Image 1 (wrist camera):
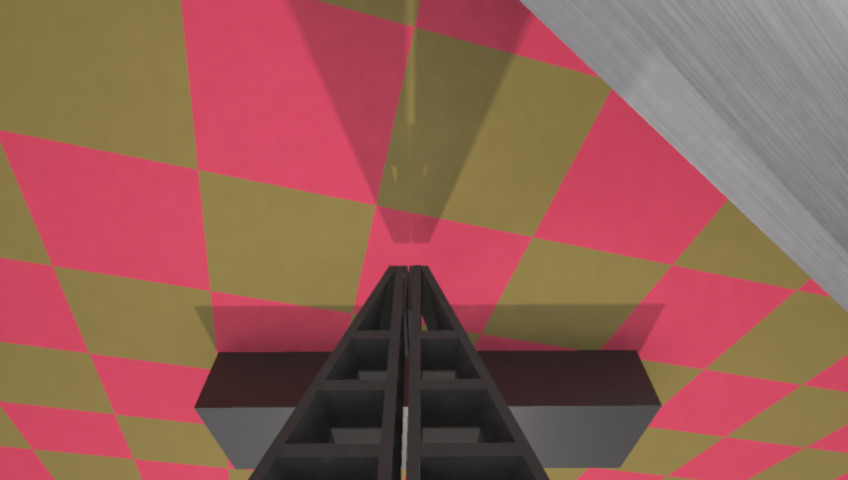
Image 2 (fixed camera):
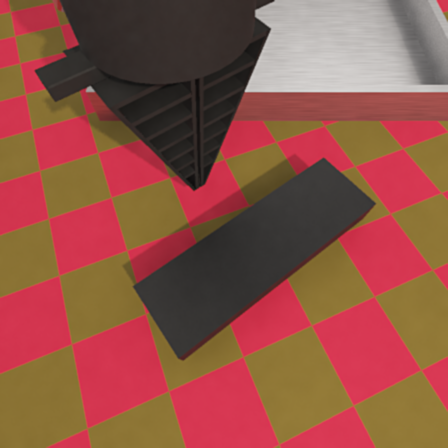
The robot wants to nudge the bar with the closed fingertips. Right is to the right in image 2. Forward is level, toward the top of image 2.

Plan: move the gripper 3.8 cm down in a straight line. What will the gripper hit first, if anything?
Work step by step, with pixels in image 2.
Path of the gripper's tip: (192, 179) to (196, 207)
Height above the table: 1.2 cm to -2.6 cm
After 1.3 cm, a finger hits the table at (187, 181).
Answer: The table
